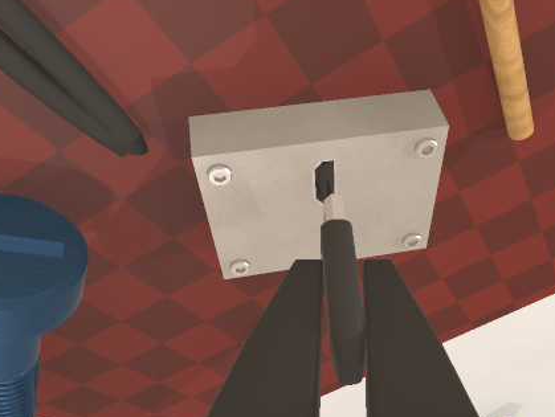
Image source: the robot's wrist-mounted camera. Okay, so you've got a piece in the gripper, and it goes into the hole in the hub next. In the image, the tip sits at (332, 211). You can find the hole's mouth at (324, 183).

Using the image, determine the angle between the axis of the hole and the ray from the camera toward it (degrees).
42.9
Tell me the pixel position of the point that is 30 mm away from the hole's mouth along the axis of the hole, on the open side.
(349, 270)
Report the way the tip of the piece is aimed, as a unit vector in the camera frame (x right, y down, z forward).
[-0.11, -0.85, 0.52]
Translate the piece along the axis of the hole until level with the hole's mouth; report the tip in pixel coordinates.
(325, 186)
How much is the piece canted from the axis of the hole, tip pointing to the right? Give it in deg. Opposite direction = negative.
7.1
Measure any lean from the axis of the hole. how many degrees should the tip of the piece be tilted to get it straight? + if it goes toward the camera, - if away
-4.1°
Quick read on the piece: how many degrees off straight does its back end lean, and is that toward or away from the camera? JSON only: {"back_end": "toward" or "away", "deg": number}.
{"back_end": "away", "deg": 4.1}
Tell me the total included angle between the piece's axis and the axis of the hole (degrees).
8.2
